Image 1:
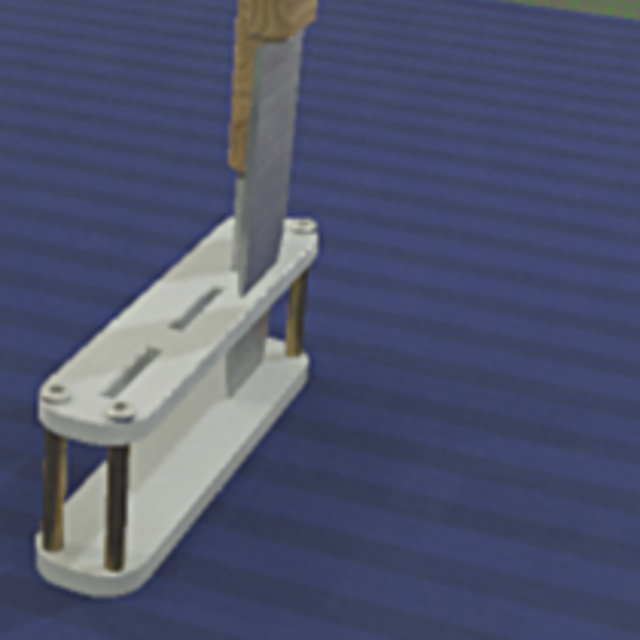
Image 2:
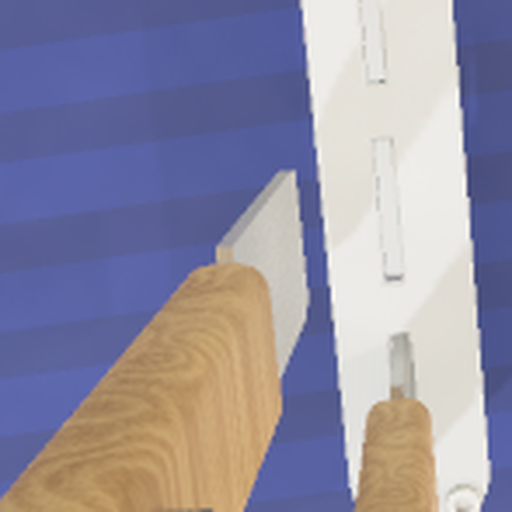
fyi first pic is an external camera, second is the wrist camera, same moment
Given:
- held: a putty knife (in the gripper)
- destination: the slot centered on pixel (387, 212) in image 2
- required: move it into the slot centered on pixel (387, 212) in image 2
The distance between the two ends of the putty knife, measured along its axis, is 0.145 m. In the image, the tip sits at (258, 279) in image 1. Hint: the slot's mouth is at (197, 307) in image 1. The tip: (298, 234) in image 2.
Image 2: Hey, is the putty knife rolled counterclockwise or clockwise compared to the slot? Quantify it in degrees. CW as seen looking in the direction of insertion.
0 degrees
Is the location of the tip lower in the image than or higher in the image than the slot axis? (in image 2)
lower
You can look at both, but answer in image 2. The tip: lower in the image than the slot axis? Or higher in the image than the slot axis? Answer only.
lower
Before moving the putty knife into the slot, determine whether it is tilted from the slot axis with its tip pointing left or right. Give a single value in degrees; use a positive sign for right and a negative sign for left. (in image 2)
1
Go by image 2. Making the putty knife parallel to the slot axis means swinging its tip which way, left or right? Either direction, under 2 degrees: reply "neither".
neither
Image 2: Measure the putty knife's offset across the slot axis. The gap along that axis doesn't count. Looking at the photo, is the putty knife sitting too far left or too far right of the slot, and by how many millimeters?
Too far left, 15.2 mm
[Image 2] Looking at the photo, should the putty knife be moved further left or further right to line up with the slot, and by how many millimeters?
Further right, 15.2 mm
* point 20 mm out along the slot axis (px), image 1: (201, 232)
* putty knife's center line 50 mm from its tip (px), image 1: (275, 85)
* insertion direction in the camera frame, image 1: [-0.04, 0.95, 0.30]
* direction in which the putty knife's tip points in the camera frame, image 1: [-0.06, 0.95, 0.31]
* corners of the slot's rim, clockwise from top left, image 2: (372, 141), (390, 140), (402, 281), (385, 282)
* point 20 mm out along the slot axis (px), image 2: (384, 236)
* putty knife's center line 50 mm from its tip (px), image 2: (252, 315)
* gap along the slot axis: 10.7 mm
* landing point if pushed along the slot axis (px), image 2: (304, 221)
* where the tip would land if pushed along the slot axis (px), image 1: (256, 320)
